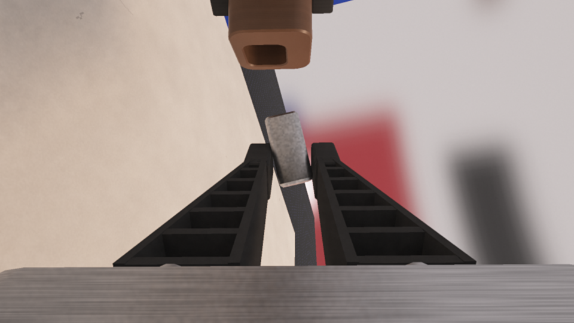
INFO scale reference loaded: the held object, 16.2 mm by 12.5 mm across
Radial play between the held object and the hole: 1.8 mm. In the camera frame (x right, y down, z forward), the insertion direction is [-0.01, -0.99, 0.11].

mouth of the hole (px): (265, 56)
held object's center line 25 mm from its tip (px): (296, 182)
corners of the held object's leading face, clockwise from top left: (266, 117), (295, 110), (294, 119), (268, 125)
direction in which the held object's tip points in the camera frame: [-0.23, -0.97, 0.11]
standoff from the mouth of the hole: 25.8 mm
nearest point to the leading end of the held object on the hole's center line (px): (266, 120)
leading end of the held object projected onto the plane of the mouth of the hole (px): (280, 53)
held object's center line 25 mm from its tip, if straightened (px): (281, 183)

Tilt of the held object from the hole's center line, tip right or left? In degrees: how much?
left, 12.6°

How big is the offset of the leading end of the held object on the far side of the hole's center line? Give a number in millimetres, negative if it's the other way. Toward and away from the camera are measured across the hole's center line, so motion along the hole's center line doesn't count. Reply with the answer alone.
-2.7

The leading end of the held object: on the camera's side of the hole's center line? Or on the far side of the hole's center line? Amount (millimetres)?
camera's side, 2.7 mm
